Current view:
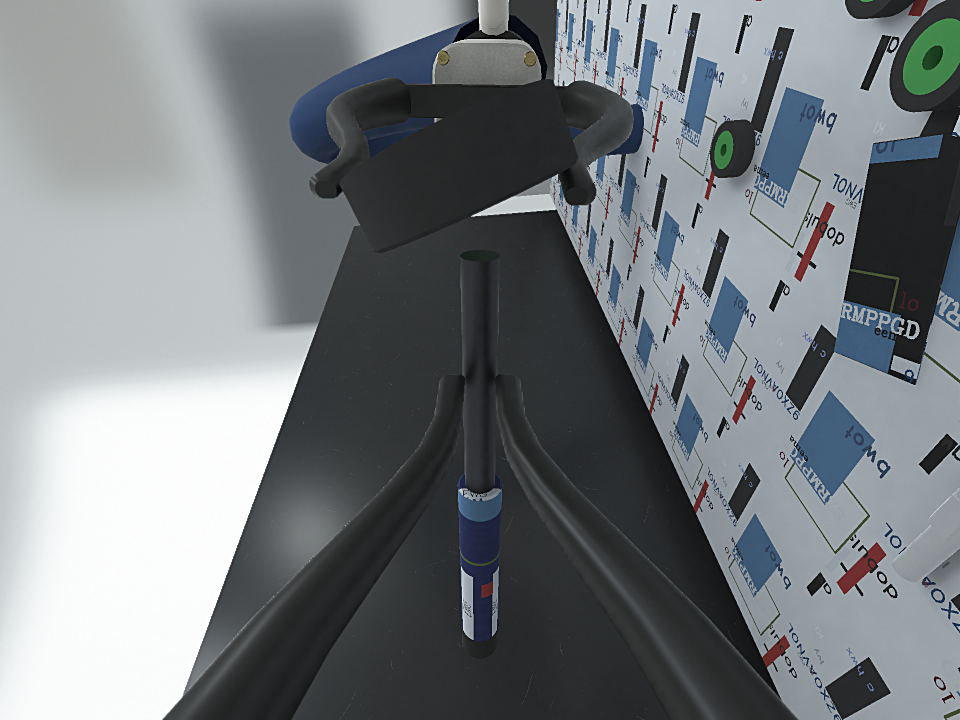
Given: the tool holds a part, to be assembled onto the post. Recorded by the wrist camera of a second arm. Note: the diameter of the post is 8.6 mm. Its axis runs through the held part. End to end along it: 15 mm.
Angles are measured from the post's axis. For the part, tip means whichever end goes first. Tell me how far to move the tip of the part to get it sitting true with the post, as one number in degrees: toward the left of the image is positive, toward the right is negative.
23°
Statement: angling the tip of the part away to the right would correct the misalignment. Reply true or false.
false
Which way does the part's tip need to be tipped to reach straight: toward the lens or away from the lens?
Away from the lens, by 8°.
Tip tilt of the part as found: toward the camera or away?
As found, the tip is tilted 8° toward the camera.
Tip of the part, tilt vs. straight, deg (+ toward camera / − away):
8°
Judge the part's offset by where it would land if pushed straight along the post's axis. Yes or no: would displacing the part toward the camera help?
Yes
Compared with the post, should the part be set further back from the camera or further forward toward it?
Further forward
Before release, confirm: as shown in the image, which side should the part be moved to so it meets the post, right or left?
Right
